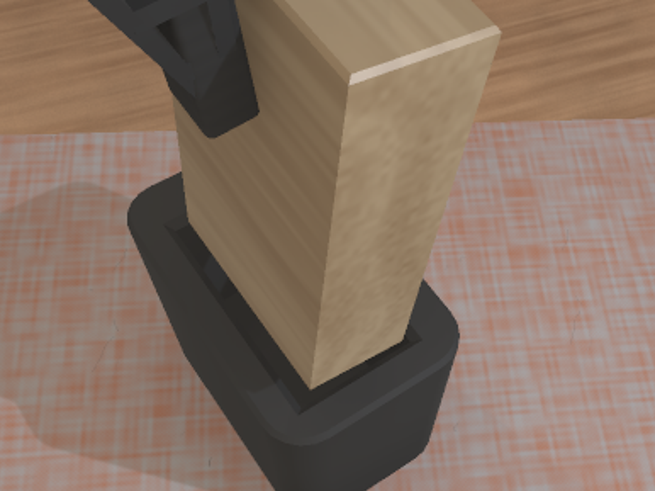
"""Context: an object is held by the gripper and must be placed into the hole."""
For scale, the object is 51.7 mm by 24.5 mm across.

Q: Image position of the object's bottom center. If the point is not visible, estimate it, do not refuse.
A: (293, 281)

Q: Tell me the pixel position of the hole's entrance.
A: (289, 280)

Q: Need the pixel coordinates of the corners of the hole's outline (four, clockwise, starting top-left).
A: (173, 225), (280, 173), (411, 337), (300, 404)

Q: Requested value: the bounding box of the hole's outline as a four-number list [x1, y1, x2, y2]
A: [173, 173, 411, 404]

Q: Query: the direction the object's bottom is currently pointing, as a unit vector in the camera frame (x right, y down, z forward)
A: [-0.16, 0.45, 0.88]

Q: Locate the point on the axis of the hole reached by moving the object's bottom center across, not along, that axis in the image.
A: (287, 260)

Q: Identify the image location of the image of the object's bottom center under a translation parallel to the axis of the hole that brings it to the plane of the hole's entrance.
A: (295, 301)

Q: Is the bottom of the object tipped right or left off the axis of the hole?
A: left

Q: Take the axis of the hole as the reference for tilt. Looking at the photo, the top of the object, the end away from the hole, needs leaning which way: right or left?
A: left

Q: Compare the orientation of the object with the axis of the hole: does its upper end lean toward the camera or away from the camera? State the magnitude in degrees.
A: away, 3°

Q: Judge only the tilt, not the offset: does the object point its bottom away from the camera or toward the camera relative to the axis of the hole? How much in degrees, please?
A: toward, 3°

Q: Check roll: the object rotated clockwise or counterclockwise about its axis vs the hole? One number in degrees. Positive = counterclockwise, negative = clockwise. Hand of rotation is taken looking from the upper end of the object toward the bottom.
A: 0

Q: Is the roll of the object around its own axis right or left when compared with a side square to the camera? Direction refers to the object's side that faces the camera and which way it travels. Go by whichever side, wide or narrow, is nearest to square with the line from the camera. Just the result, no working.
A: right

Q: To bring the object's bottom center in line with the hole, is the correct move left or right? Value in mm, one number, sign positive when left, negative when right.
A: 0.8

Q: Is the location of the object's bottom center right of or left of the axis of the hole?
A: right

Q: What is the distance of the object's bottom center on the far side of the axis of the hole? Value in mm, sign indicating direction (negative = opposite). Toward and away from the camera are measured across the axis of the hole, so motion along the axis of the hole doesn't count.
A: -6.0

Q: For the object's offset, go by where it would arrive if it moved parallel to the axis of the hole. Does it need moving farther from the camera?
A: Yes.
